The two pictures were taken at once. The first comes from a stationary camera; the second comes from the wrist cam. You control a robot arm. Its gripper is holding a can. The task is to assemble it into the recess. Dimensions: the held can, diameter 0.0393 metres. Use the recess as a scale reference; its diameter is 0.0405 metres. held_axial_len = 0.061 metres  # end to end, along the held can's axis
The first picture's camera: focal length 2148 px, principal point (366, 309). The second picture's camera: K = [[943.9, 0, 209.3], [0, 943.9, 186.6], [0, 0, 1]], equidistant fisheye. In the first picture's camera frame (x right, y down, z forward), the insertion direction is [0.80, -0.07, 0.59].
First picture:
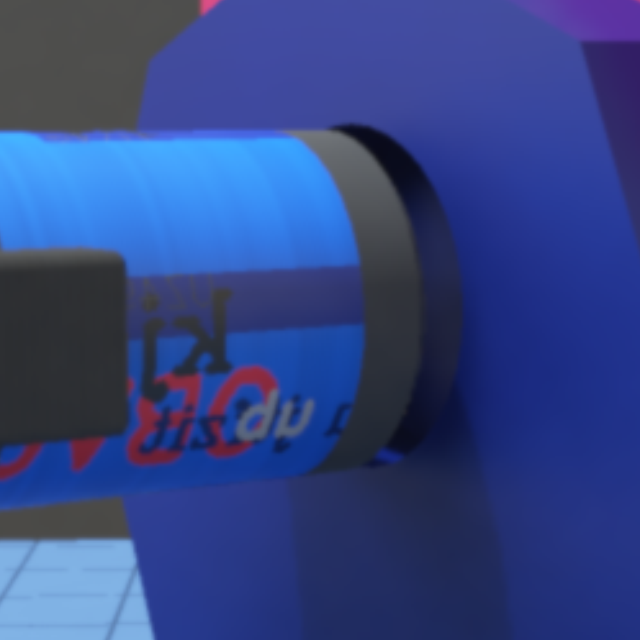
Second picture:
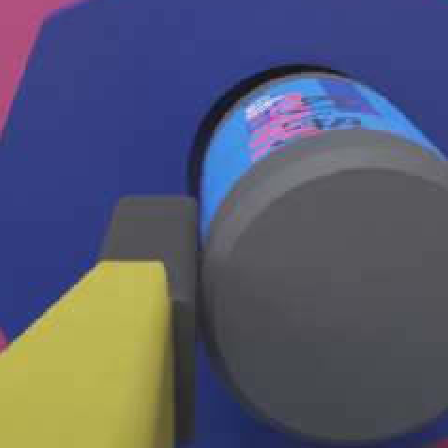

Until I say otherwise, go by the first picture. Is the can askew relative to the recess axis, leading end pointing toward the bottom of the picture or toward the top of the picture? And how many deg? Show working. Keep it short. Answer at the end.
Leading end at (340, 300)
20 mm back along its center line: (186, 309)
If it were straight, that would be at (193, 311)
The difference has a component of 2.4 px toward the top of the picture
At about 9.04 px/mm, that's 2.4 / 9.04 = 0.3 mm
Its back end leans asin(0.3 / 20) = 1° that way, so its leading end points toward the bottom of the picture
=> Down, 1°

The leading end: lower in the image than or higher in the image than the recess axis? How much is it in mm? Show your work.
Leading end at (340, 300), recess at (353, 296)
Gap along the axis ≈ 3.2 mm
Pushed straight in, it lands at (363, 298)
Its miss has a component of 2.8 px toward the bottom of the picture
Scale that way ≈ 8.54 px/mm
Offset = 2.8 / 8.54 = 0.3 mm
=> Lower, 0.3 mm

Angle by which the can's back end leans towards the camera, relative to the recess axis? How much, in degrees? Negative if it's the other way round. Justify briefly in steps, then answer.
If it were straight, the can would be seen about 54° from end-on
It's seen about 59° from end-on
Its back end leans 59 - 54 = 5° further from the camera, so its leading end points nearer to the camera
=> -5

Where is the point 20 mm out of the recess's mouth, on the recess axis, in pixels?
(208, 307)

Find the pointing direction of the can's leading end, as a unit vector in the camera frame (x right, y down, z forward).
[0.85, -0.06, 0.53]

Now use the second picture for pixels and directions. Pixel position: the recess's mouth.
(297, 174)

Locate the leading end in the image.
(311, 179)

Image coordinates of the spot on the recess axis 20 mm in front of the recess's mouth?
(318, 205)

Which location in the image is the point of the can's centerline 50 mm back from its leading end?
(350, 279)

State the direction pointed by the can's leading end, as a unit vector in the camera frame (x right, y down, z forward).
[0.00, -0.27, 0.96]

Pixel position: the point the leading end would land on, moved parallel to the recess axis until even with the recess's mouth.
(307, 174)

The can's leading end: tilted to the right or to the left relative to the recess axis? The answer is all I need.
Right
